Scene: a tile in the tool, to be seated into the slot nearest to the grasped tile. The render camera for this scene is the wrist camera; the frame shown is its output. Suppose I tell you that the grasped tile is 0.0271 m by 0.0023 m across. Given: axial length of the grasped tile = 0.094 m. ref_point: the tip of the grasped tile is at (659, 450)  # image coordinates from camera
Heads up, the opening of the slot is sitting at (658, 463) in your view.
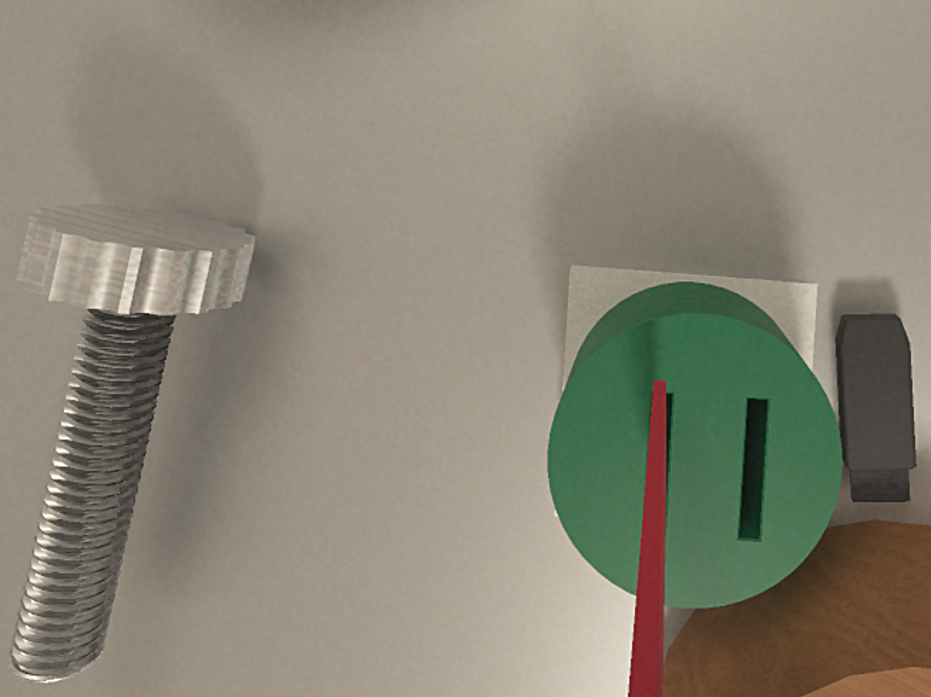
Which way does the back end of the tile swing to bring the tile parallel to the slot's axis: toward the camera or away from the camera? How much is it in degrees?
0°
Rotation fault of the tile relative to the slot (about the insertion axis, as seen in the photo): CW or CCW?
CCW
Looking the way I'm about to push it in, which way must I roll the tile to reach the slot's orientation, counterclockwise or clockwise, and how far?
Clockwise, 4°.
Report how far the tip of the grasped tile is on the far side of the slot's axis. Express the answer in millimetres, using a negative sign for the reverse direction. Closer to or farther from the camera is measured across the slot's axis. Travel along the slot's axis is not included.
-7
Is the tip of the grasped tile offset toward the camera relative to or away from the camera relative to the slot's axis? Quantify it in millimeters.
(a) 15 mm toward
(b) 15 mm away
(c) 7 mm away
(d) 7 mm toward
d
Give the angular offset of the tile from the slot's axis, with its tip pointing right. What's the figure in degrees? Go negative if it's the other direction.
2
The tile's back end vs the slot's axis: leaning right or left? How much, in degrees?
left, 2°
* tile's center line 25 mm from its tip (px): (657, 508)
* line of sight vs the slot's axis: 21°
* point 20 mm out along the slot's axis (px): (659, 506)
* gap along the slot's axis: 11 mm
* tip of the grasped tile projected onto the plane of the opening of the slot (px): (659, 429)
